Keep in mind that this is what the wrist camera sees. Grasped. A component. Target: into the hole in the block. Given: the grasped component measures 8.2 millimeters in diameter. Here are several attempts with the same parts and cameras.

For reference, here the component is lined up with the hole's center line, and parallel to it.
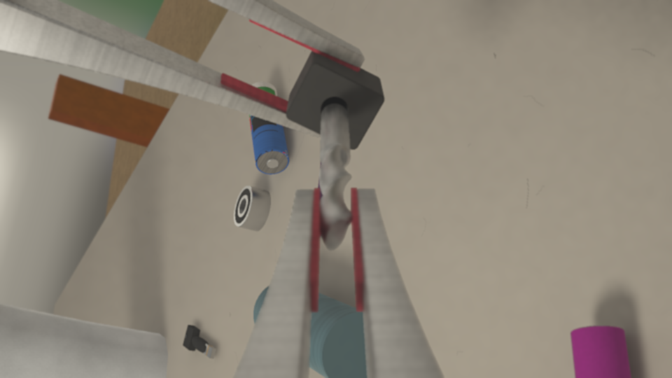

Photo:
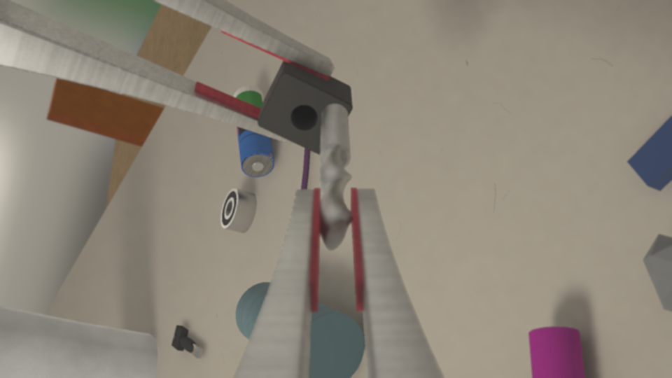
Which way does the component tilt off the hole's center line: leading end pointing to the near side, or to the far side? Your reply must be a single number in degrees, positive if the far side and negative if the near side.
0.0
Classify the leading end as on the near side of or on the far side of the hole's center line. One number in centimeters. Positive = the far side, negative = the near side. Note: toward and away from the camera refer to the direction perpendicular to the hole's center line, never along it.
-0.5
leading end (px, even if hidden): (334, 115)

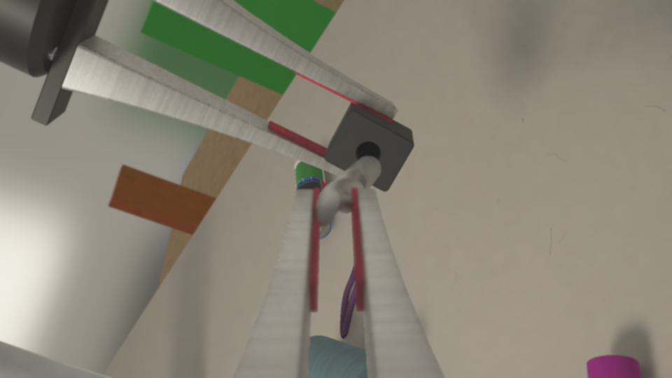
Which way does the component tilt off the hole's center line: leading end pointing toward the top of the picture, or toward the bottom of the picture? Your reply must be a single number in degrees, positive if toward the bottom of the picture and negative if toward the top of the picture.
9.3
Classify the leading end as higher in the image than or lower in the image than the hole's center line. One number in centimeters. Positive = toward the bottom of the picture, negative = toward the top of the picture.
-0.1
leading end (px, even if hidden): (368, 168)

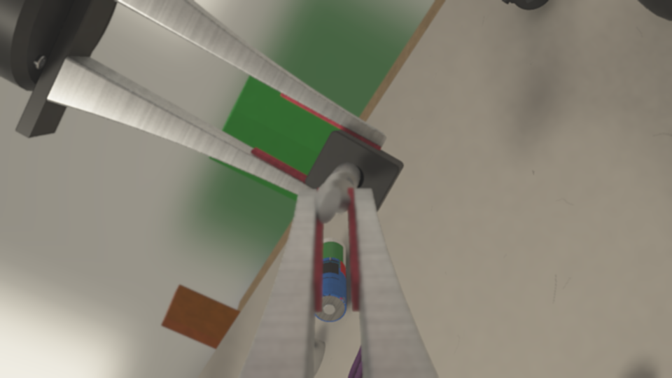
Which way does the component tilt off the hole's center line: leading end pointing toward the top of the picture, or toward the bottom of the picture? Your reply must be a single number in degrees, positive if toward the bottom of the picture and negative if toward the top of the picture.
-0.1
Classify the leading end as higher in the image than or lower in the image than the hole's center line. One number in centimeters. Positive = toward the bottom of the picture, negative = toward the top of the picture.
-0.1
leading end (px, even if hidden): (347, 175)

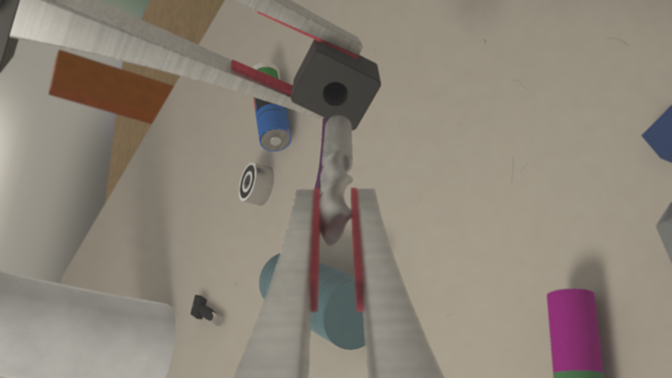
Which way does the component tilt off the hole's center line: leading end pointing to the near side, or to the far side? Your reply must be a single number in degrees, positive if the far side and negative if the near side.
6.2
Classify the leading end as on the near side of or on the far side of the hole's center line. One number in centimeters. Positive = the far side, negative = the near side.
0.1
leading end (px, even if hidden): (338, 127)

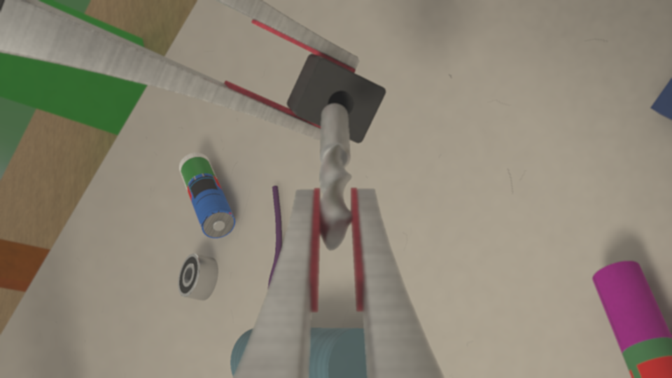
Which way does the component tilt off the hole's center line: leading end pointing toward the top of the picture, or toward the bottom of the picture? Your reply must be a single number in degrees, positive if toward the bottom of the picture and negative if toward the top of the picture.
-10.8
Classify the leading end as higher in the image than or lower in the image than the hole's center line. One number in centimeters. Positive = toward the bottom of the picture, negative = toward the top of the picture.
0.1
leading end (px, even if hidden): (334, 115)

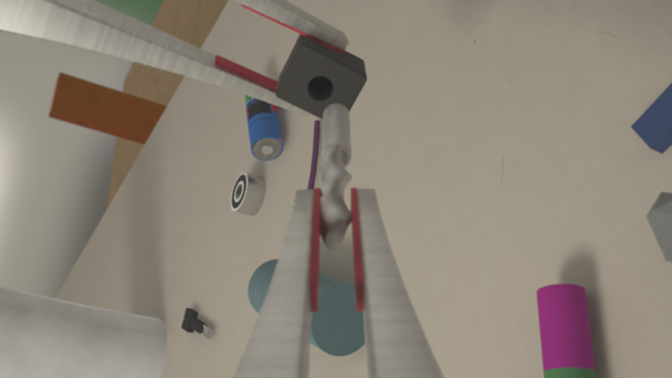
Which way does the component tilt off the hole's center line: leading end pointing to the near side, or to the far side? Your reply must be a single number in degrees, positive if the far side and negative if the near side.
0.0
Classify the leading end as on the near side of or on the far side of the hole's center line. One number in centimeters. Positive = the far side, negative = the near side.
0.1
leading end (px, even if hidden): (336, 115)

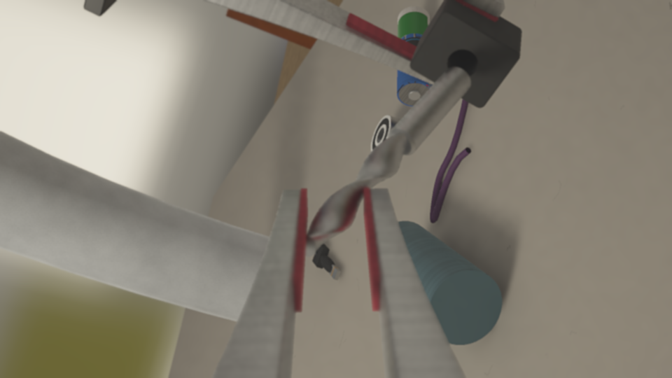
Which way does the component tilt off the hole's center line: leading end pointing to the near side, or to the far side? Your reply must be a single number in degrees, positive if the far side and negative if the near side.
-13.4
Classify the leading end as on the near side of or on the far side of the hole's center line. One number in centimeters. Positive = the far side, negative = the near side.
0.1
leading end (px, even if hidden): (458, 78)
